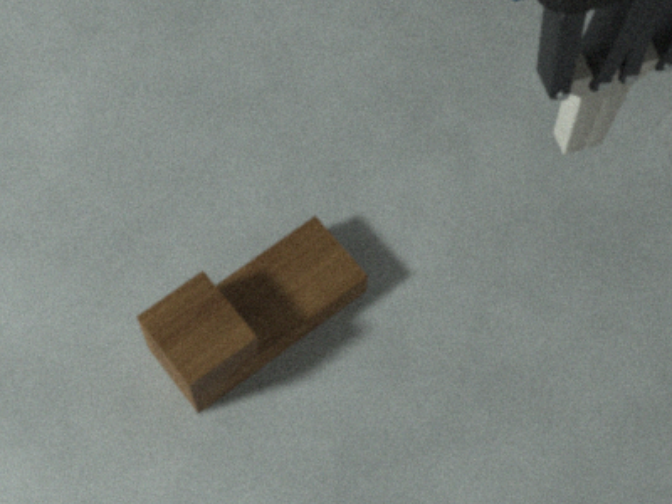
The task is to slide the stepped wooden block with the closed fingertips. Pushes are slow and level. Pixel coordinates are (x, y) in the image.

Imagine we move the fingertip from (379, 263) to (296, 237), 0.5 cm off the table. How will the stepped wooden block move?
It slides, and turns counterclockwise by about 25° (seen from above).
